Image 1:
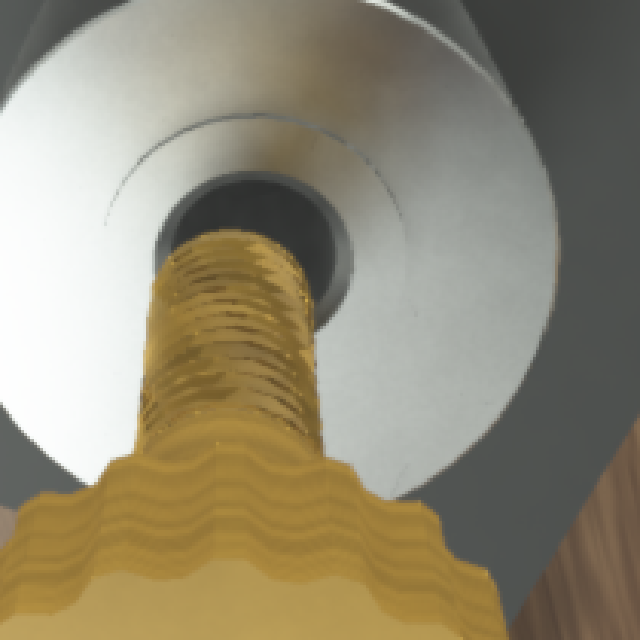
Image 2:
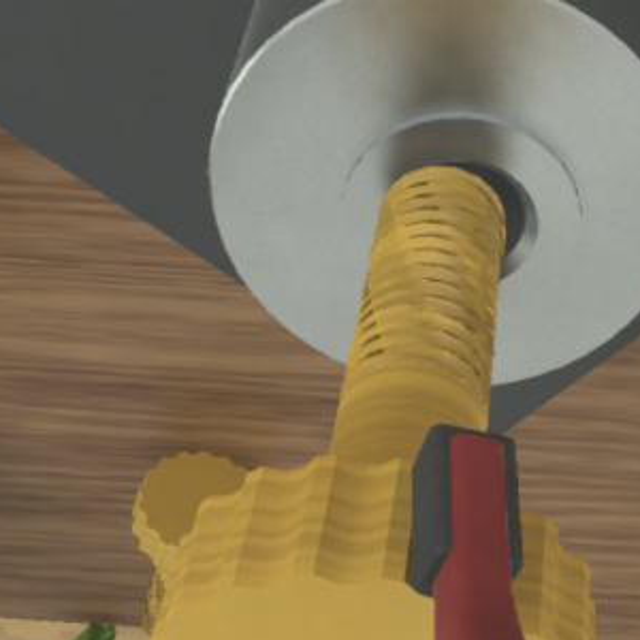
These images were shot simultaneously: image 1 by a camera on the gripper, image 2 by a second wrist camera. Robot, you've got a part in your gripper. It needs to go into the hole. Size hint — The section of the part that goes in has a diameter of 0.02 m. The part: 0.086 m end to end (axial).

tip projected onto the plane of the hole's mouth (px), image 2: [444, 206]
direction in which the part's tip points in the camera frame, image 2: [0.11, -0.79, 0.61]
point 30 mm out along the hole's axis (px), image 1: [255, 376]
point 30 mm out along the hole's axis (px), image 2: [448, 358]
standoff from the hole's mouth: 3.0 mm
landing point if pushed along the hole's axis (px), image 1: [230, 289]
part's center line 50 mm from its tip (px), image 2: [406, 457]
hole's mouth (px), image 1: [253, 263]
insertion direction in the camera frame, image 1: [0.01, -0.38, 0.92]
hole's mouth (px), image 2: [459, 227]

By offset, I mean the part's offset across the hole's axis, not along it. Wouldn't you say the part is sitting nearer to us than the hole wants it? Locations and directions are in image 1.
No

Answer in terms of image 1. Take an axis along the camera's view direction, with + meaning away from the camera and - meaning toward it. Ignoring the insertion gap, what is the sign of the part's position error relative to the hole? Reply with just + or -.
+
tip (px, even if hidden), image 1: [230, 299]

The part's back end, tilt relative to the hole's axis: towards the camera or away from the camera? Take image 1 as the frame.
away
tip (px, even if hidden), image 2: [442, 218]
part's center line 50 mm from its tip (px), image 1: [227, 538]

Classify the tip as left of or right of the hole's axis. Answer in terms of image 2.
left

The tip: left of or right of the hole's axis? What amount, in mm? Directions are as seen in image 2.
left, 2.7 mm

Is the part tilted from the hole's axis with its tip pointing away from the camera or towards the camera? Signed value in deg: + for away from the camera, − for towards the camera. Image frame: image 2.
1

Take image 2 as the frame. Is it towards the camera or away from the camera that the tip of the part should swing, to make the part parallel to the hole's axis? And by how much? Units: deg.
towards, 1 degree
